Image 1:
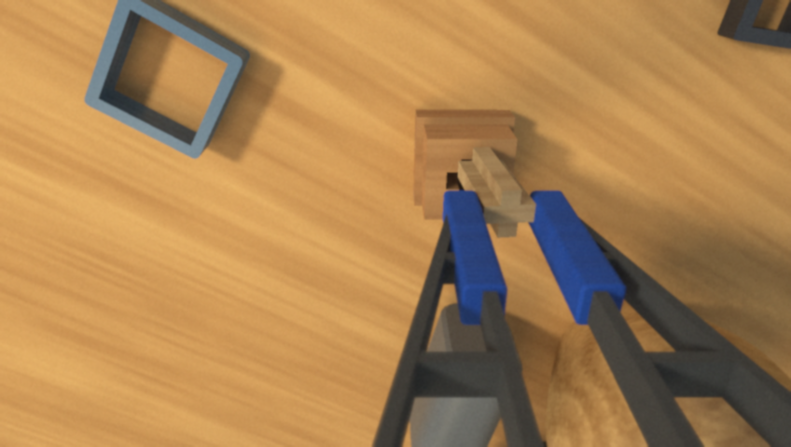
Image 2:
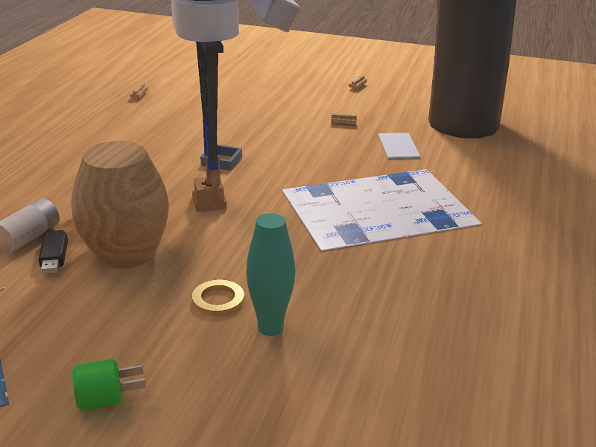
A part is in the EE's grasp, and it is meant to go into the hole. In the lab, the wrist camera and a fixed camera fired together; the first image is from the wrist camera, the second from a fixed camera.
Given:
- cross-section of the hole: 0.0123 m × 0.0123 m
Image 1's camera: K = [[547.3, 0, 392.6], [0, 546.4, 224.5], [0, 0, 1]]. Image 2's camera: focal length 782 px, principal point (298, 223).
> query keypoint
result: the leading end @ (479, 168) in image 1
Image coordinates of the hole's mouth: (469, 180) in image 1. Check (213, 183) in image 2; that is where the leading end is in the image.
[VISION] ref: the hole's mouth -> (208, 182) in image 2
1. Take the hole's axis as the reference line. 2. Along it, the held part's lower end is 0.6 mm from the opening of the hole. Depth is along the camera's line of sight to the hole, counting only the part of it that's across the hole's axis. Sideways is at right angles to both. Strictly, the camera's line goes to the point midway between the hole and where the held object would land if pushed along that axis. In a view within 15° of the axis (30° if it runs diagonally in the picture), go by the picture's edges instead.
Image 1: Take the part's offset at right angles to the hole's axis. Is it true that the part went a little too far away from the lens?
No
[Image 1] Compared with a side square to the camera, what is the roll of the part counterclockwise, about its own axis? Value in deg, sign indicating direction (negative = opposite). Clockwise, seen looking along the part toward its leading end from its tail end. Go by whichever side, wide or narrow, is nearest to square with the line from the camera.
-34
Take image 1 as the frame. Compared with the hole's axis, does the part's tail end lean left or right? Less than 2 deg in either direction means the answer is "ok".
Right
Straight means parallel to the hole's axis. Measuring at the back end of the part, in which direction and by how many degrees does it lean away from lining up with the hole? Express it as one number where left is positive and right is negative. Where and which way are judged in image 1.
-4°
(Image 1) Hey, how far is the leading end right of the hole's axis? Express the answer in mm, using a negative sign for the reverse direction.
3.8
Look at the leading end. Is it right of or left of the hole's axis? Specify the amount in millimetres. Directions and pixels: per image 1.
Right, 3.8 mm
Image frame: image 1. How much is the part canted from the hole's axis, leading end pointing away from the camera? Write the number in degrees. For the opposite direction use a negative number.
-2
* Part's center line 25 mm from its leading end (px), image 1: (506, 209)
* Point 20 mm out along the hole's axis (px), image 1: (481, 214)
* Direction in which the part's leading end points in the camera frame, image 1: [-0.10, -0.46, 0.88]
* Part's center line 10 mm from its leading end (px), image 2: (213, 173)
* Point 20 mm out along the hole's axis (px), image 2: (207, 162)
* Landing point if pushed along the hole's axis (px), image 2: (213, 183)
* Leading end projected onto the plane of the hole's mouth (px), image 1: (479, 167)
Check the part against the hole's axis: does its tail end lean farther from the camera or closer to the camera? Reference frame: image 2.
Closer
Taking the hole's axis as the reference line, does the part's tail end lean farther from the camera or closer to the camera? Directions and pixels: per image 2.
Closer
